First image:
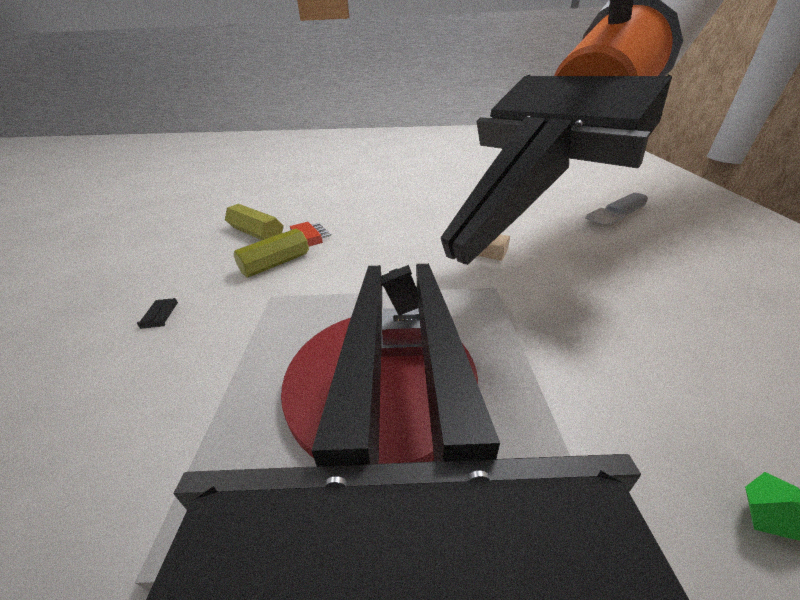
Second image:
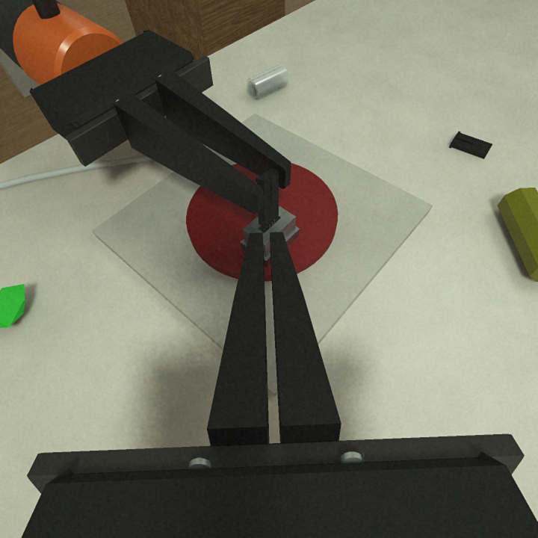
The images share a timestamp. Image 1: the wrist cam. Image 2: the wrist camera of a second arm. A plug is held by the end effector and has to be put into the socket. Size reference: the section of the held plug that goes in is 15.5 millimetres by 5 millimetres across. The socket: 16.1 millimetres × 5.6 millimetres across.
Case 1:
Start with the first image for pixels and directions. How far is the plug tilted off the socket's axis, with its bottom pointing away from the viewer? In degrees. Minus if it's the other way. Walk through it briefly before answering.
Bottom at [410, 308]
20 mm back along its center line: [399, 285]
If it were straight, that would be at [409, 278]
The difference has a component of 4.6 px toward the viewer
At about 1.05 px/mm, that's 4.6 / 1.05 = 4.4 mm
Its rear end leans asin(4.4 / 20) = 13° that way, so its bottom points away from the viewer
Answer: 13
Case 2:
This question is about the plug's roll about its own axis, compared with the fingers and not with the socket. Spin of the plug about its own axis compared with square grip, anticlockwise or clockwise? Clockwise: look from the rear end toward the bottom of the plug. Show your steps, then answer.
Across its bottom, its midline runs from [397, 313] to [423, 303]
Square in the fingers, that would run from [397, 311] to [423, 305]
So it's rolled about 12° anticlockwise
Answer: Anticlockwise
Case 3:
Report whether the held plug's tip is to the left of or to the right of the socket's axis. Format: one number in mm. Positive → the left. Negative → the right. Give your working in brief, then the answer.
Bottom at [410, 308], socket at [407, 317]
Gap along the axis ≈ 5.8 mm
Pushed straight in, it lands at [410, 316]
Its miss has a component of 3.3 px to the right
Scale that way ≈ 1.73 px/mm
Offset = 3.3 / 1.73 = 1.9 mm
Answer: -1.9
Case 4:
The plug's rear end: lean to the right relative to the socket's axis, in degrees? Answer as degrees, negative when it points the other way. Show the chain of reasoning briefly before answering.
Bottom at [410, 308]
20 mm back along its center line: [399, 285]
If it were straight, that would be at [409, 278]
The difference has a component of 10.2 px to the left
At about 1.89 px/mm, that's 10.2 / 1.89 = 5.4 mm
Its rear end leans asin(5.4 / 20) = 16° that way, so its bottom points to the right
Answer: -16
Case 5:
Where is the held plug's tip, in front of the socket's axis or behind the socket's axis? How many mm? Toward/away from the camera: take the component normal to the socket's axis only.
Behind, 1.4 mm
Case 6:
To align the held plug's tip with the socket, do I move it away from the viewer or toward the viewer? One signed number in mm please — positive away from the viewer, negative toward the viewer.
-1.4
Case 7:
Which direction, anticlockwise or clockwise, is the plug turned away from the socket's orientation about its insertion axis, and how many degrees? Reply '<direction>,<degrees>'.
anticlockwise,10
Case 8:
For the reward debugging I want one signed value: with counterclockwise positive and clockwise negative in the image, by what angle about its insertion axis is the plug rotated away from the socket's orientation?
10°
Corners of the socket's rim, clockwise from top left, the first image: [393, 315], [420, 314], [421, 320], [393, 321]
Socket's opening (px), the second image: [269, 223]
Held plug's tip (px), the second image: [268, 219]
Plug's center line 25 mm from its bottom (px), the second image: [268, 180]
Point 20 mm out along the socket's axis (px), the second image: [268, 200]
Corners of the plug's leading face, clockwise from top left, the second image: [258, 224], [271, 213], [278, 215], [265, 226]
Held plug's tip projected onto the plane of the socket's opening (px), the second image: [269, 226]
